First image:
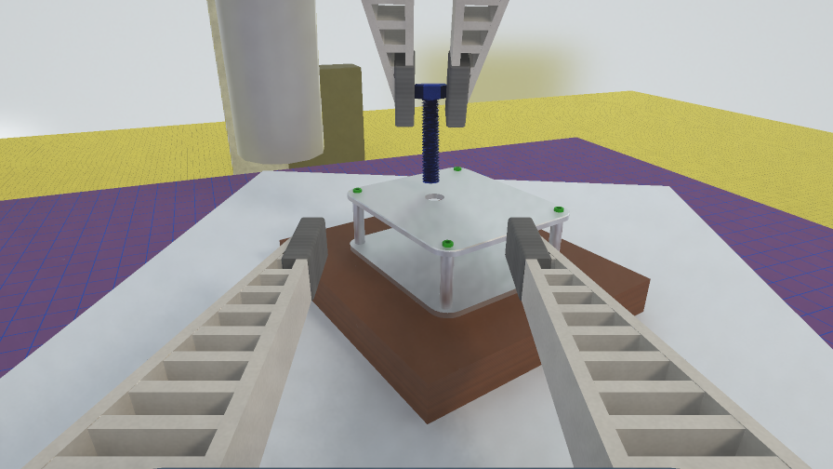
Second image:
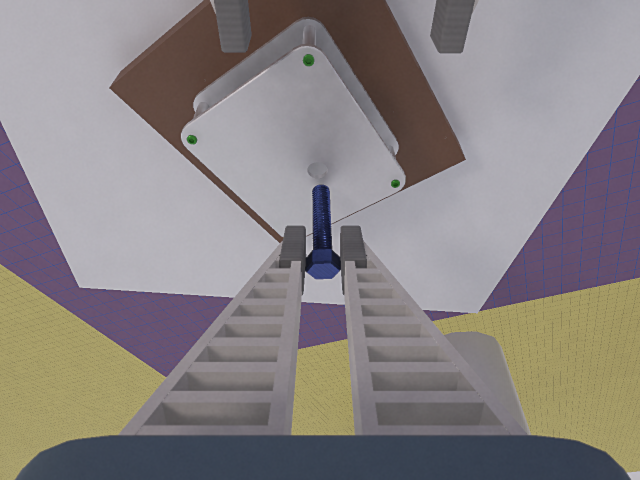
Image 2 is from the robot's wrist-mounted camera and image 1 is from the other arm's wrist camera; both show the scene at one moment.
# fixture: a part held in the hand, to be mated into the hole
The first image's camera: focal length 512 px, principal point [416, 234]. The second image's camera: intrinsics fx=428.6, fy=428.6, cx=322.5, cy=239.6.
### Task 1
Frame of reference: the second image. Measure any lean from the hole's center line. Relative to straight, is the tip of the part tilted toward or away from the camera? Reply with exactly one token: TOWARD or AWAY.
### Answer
TOWARD
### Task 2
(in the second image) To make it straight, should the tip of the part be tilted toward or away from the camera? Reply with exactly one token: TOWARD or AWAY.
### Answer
AWAY
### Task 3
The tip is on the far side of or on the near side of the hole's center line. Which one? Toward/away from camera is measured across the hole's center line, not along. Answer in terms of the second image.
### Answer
far side
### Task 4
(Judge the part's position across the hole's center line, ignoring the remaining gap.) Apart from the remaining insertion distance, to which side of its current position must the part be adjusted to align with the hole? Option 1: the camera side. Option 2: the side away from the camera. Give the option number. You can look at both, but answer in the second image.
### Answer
1
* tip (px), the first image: [430, 181]
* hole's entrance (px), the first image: [434, 197]
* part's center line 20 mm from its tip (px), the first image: [430, 137]
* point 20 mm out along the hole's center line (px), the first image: [435, 153]
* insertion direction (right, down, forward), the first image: [0.00, 0.91, 0.42]
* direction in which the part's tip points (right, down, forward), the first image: [0.01, 0.95, 0.31]
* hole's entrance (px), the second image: [317, 170]
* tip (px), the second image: [321, 190]
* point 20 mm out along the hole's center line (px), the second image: [317, 200]
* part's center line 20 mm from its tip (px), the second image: [321, 225]
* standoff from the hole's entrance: 4.6 mm
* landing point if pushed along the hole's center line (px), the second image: [320, 183]
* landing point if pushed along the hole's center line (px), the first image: [430, 191]
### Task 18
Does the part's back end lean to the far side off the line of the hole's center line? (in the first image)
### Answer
yes
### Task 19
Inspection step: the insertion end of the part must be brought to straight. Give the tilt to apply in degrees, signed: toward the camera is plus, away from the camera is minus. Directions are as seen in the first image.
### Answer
-7°
